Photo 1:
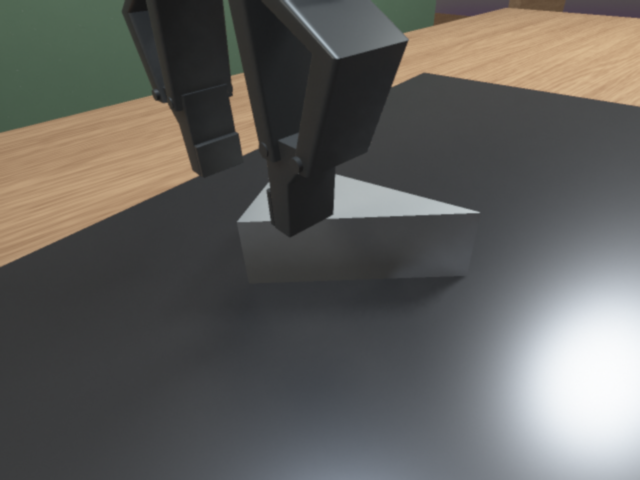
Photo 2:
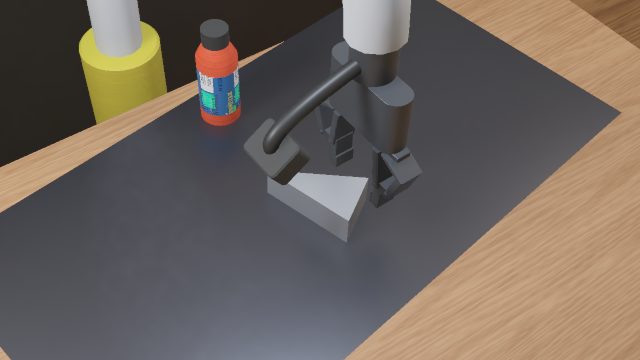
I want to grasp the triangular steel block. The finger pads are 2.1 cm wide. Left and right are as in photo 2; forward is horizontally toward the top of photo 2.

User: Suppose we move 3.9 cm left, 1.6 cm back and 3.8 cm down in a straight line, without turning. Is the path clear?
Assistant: No
